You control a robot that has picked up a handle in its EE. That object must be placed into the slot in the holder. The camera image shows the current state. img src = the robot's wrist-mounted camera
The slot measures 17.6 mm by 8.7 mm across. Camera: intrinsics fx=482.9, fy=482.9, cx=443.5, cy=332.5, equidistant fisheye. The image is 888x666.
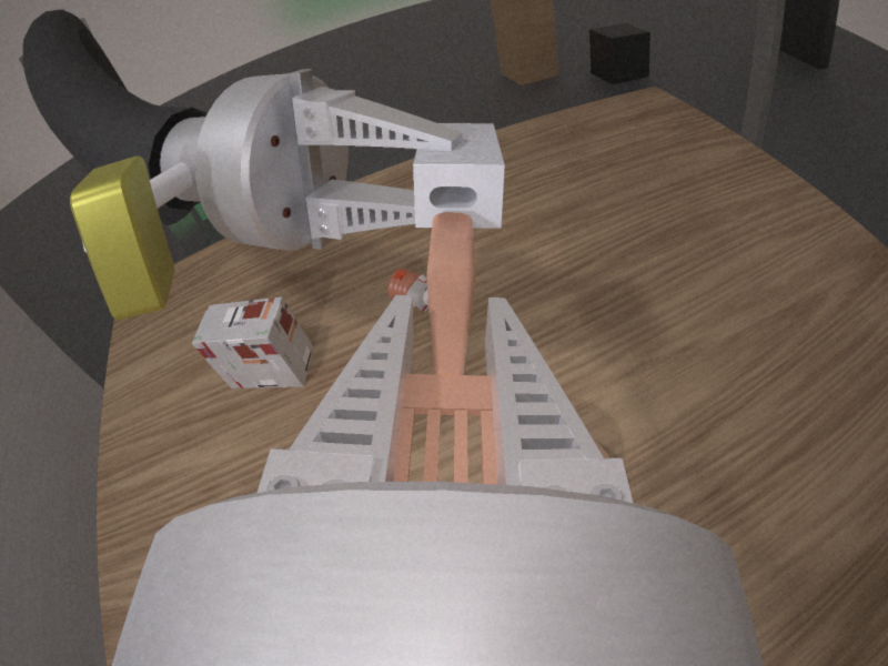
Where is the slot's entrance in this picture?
(453, 197)
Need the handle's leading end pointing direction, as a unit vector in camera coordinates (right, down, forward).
[0.03, -0.61, 0.79]
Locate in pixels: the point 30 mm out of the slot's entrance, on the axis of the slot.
(452, 234)
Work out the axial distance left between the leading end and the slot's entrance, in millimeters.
2.6 mm
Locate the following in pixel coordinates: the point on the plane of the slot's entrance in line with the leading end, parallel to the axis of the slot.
(452, 213)
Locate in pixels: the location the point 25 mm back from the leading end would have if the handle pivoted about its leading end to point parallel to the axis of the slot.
(451, 249)
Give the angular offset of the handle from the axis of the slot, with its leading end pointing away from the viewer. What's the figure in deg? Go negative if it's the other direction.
1.2
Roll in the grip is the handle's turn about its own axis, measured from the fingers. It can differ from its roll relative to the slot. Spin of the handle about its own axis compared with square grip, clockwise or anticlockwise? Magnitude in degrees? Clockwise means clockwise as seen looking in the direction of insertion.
0.0 degrees
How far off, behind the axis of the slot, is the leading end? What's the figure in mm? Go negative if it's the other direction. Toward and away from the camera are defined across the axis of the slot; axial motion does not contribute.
6.4
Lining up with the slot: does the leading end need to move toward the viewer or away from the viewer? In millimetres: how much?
Toward, 6.4 mm
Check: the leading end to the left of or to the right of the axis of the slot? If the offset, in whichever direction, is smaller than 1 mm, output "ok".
ok
